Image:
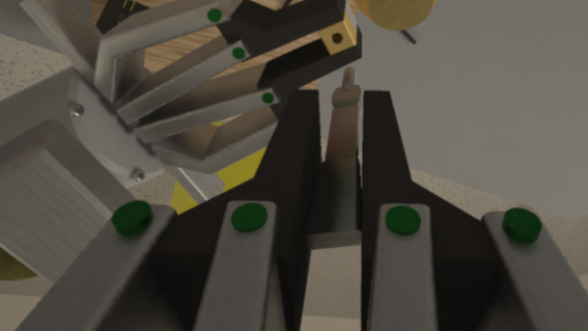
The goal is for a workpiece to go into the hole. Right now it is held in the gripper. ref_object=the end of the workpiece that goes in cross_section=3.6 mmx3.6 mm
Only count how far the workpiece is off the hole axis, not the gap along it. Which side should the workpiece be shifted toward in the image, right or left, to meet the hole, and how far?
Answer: Left, 5.3 mm
